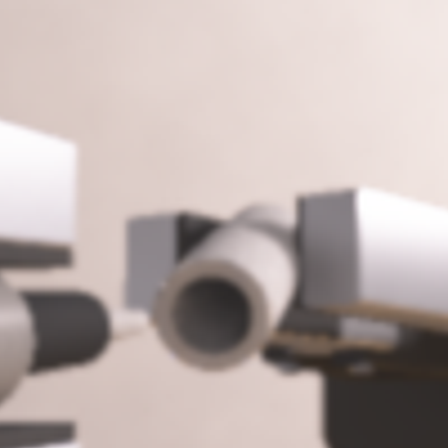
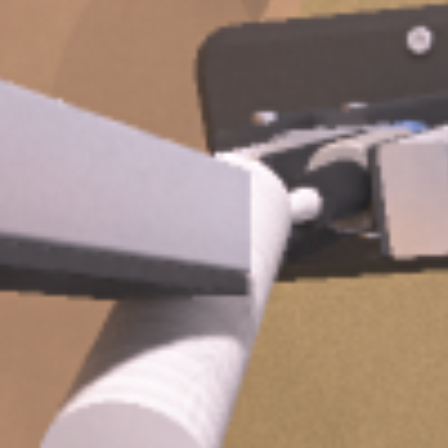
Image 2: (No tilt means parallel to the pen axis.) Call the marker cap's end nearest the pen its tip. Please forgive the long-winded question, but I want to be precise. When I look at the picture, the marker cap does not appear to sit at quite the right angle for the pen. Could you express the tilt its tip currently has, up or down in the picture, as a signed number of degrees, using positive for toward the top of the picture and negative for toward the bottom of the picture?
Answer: +19°
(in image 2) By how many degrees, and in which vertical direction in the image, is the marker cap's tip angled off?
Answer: 19° up
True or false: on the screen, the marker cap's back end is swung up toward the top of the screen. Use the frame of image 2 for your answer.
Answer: False
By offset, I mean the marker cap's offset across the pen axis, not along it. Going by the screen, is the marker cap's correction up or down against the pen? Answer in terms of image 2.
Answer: The correction is down on the screen.
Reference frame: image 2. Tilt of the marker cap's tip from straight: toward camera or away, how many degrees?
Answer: Away, 5°
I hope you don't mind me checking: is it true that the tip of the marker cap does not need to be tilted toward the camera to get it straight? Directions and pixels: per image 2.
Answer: No
